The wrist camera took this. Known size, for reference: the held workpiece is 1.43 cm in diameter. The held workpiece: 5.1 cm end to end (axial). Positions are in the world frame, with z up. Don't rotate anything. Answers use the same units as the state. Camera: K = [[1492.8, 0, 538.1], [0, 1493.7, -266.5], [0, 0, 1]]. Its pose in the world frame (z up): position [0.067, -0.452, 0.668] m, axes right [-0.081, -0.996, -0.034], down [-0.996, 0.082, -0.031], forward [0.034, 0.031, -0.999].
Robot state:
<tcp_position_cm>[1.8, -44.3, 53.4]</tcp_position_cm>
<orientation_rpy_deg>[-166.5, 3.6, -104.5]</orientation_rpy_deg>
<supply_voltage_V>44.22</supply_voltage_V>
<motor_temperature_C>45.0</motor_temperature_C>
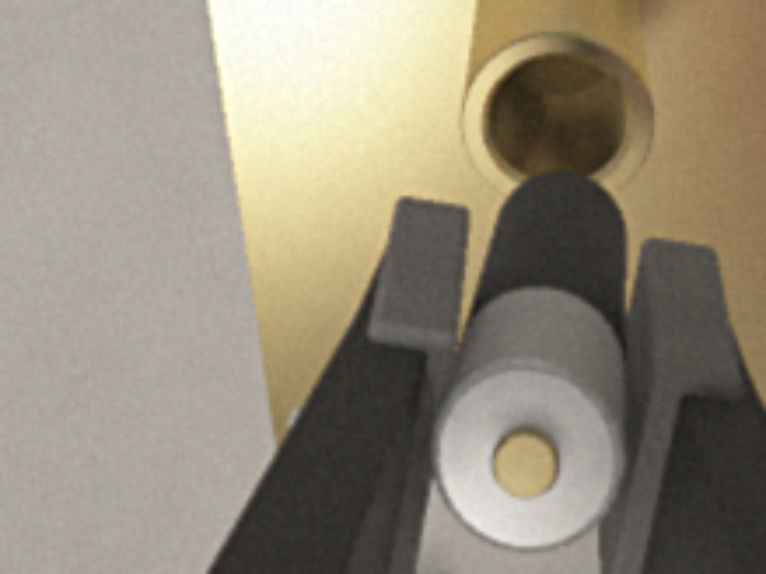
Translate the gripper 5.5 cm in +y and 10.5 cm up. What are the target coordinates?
[1.8, -38.8, 63.9]
